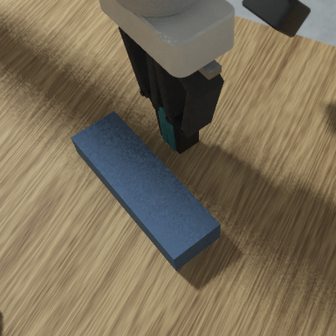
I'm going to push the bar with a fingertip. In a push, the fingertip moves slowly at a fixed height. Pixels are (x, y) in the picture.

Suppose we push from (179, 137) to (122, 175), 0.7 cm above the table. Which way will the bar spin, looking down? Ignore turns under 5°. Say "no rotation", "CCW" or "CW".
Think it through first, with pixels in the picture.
In the picture, it goes mostly left.
The center of mass is at (143, 185).
The push's line passes above the center of mass.
Pushing left, above the center of mass, turns it counterclockwise.
Answer: CCW
